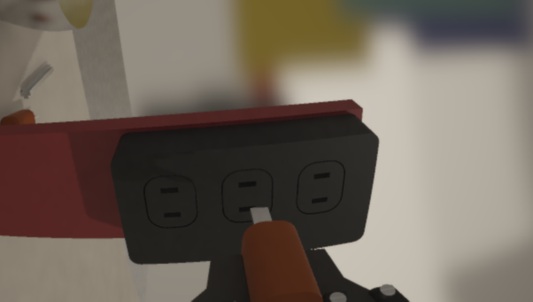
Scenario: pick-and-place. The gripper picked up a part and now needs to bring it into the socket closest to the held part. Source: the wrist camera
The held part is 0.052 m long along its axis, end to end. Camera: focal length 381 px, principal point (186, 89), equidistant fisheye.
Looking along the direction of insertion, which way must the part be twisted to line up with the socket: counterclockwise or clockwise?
counterclockwise
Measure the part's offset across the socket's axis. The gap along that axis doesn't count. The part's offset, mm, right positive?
1.0 mm
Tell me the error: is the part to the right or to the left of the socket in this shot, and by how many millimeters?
To the right, 1.0 millimeters
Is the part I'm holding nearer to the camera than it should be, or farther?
It's nearer than it should be.
